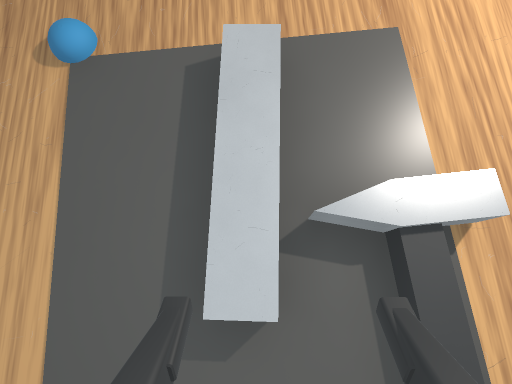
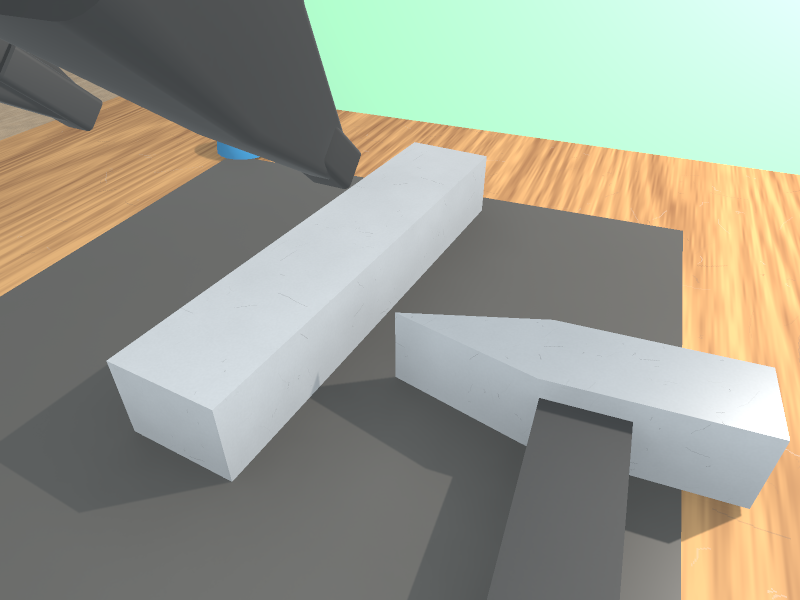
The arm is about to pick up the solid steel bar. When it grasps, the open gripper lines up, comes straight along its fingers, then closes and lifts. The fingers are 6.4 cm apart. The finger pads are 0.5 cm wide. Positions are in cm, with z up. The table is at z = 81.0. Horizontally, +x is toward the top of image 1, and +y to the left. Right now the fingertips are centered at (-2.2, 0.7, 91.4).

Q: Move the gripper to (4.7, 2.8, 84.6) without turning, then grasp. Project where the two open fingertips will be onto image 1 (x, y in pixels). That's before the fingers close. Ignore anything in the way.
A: (189, 176) and (291, 175)

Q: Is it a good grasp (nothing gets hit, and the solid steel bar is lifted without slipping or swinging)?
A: No.

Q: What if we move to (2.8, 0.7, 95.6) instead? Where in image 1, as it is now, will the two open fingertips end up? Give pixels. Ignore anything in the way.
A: (164, 117) and (418, 113)

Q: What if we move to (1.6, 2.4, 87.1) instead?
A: (183, 219) and (306, 218)

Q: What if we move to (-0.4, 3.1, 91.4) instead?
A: (128, 254) and (303, 253)

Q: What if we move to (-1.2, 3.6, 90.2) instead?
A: (128, 274) and (289, 274)
